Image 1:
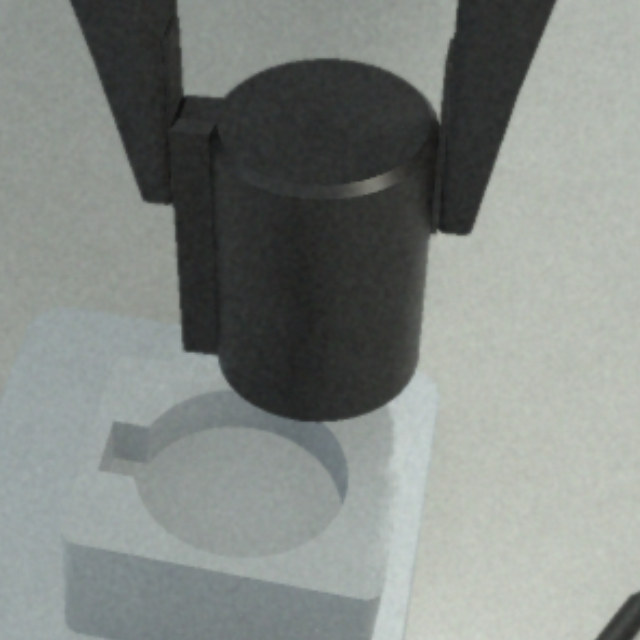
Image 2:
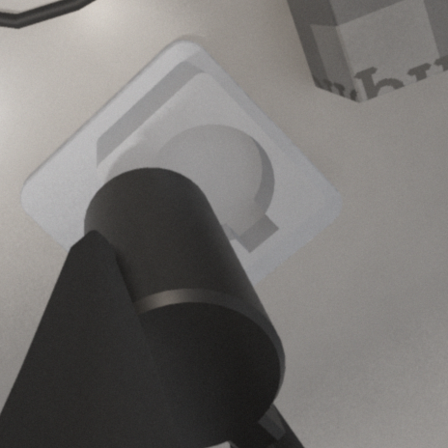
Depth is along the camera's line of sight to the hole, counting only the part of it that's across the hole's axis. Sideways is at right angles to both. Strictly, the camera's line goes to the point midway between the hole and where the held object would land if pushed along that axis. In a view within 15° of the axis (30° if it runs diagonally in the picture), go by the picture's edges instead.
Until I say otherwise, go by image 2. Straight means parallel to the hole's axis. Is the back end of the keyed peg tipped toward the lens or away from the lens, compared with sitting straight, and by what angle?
Away from the lens, 6°
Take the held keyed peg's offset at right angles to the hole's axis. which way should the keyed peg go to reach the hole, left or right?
right
